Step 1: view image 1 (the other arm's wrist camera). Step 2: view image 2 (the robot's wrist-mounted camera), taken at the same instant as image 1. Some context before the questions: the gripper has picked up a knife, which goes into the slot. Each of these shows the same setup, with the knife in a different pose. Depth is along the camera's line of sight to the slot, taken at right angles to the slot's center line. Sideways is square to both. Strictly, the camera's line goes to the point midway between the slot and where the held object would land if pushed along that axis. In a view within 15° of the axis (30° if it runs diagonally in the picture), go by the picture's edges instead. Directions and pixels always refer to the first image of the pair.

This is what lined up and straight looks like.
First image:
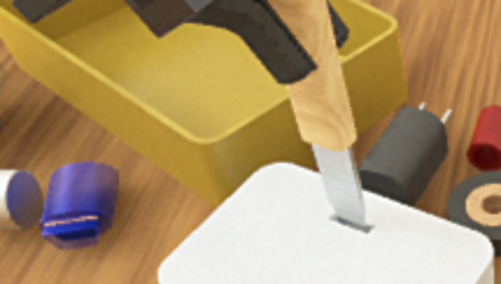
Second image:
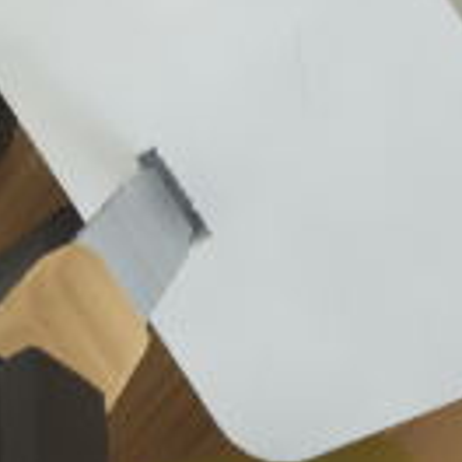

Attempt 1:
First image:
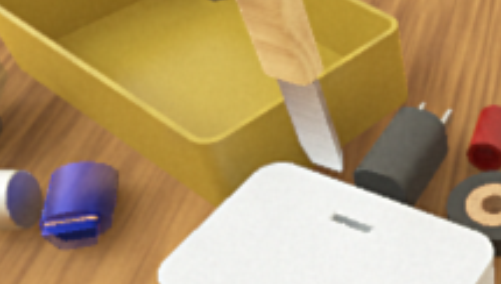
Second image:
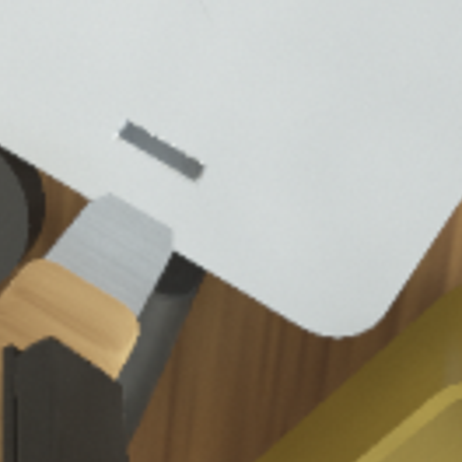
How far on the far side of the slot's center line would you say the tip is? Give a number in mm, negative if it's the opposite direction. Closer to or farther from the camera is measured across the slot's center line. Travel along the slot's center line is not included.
2.6

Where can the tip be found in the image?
[327, 165]

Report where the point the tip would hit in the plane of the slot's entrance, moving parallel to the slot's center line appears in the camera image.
[342, 219]

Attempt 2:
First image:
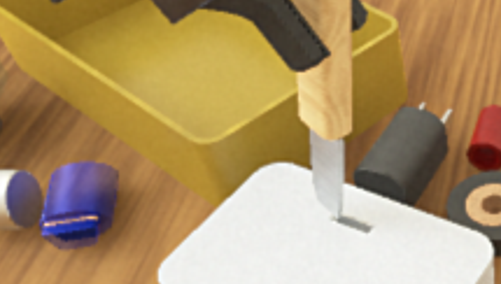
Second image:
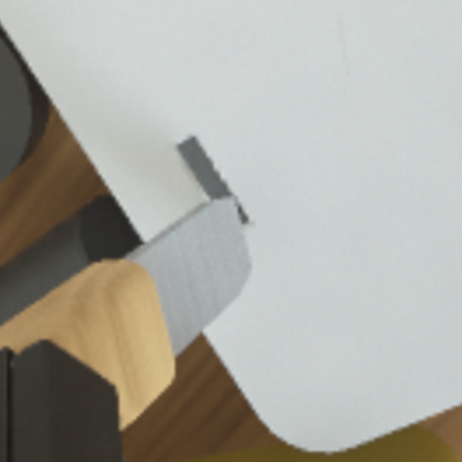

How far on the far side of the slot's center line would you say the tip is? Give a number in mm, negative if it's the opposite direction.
4.4

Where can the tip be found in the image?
[328, 209]

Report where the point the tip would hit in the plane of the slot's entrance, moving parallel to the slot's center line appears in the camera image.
[331, 218]
